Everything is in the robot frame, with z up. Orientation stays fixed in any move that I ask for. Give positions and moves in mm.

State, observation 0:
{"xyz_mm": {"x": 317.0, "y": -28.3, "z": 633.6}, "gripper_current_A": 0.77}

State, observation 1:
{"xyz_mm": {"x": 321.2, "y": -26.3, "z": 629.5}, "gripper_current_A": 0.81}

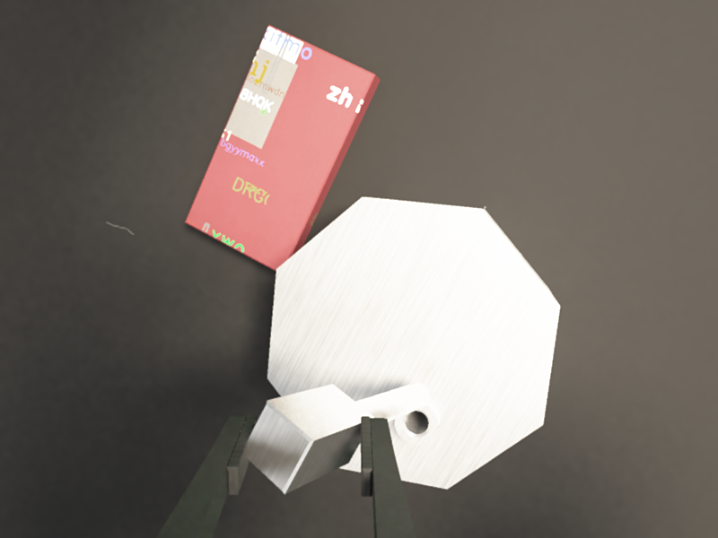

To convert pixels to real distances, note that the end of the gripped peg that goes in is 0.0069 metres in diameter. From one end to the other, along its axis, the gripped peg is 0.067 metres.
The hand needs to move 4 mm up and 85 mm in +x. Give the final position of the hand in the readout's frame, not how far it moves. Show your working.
Now at {"x": 321.2, "y": -26.3, "z": 629.5}
Move by {"x": 85.0, "y": 0.0, "z": 4.0}
x: 321.2 + 85.0 = 406.2
y: -26.3 + 0.0 = -26.3
z: 629.5 + 4.0 = 633.5
Final answer: {"x": 406.2, "y": -26.3, "z": 633.5}
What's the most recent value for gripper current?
0.81 A
